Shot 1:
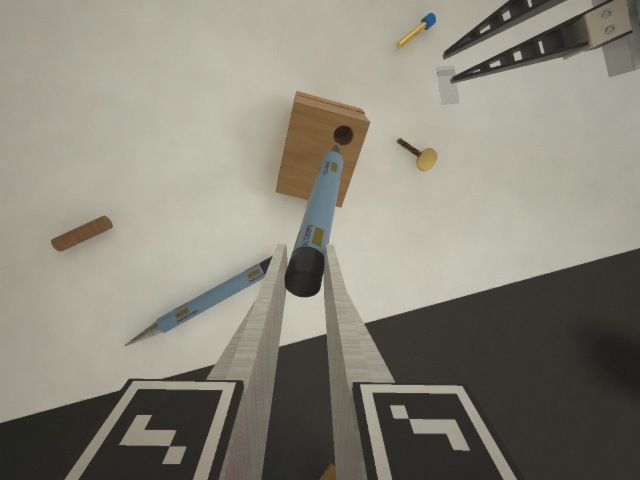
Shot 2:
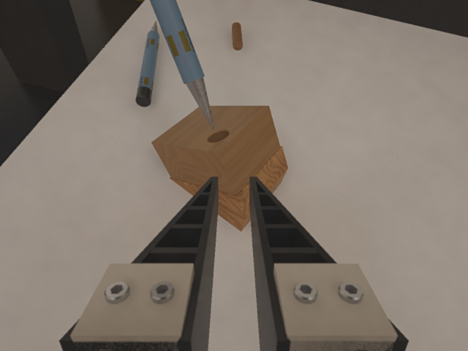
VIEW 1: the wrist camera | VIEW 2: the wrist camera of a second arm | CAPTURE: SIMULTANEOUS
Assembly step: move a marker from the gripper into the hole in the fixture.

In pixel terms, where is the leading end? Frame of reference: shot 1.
(337, 143)
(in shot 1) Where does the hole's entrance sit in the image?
(343, 135)
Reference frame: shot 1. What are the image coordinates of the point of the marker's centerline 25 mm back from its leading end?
(334, 156)
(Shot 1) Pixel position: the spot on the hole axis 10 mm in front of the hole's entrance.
(344, 139)
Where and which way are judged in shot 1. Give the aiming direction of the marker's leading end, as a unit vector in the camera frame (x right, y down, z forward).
[0.16, -0.59, 0.79]
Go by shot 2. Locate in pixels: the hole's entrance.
(218, 135)
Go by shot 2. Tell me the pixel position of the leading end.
(213, 128)
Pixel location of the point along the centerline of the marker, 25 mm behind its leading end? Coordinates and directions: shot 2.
(199, 93)
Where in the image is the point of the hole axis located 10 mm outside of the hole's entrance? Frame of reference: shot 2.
(213, 122)
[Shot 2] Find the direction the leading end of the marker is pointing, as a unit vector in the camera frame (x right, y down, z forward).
[0.34, 0.86, 0.38]
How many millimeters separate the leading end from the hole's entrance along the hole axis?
3.1 mm
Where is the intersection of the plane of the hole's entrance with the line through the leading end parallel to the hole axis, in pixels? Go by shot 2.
(215, 132)
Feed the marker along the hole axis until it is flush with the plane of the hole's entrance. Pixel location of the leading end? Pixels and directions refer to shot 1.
(336, 142)
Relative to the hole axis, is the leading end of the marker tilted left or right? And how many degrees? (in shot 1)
9 degrees right
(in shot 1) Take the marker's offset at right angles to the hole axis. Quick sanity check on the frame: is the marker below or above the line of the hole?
Below
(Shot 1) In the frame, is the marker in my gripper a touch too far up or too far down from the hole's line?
down
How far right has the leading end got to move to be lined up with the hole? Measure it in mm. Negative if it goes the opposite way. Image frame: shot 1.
4.5
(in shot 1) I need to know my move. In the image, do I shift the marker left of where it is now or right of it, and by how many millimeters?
Right of it, 4.5 mm
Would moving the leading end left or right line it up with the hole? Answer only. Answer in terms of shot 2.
Right
